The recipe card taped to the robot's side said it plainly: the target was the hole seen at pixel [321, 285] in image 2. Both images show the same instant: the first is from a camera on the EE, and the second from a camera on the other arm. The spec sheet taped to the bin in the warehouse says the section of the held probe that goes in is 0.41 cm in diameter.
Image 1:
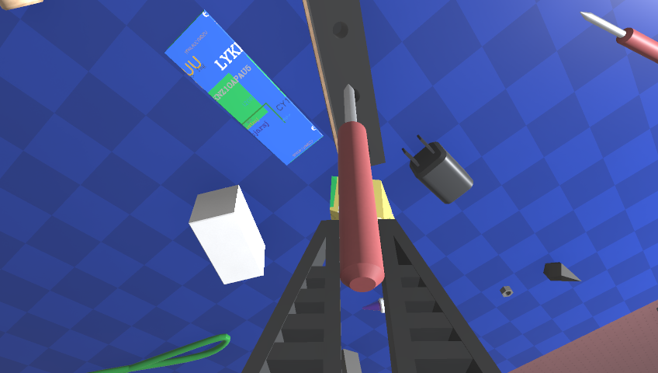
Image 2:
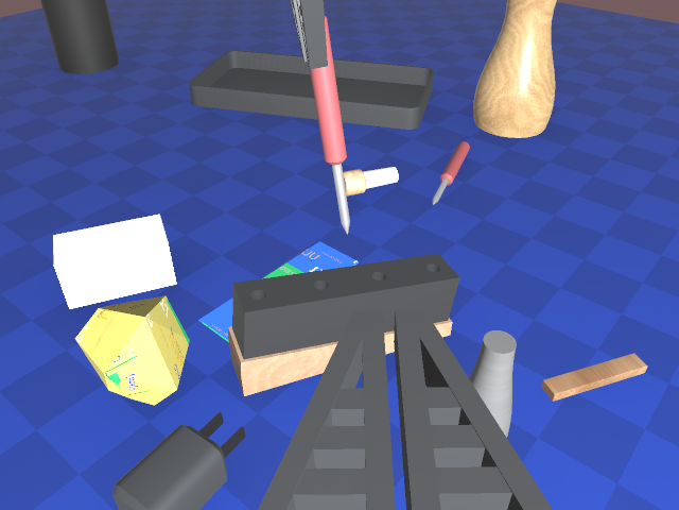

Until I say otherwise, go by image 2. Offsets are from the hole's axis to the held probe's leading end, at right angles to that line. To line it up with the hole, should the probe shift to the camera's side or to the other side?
the camera's side
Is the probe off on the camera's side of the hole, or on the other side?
the other side
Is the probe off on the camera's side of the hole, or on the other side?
the other side
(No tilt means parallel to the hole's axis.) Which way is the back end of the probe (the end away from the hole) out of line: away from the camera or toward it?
Away from the camera
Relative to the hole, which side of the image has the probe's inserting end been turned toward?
Right
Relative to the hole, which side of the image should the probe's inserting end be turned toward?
Left
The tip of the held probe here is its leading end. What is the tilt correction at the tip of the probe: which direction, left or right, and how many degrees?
Left, 14.6°
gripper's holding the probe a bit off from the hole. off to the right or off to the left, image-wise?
to the right
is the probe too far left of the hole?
no
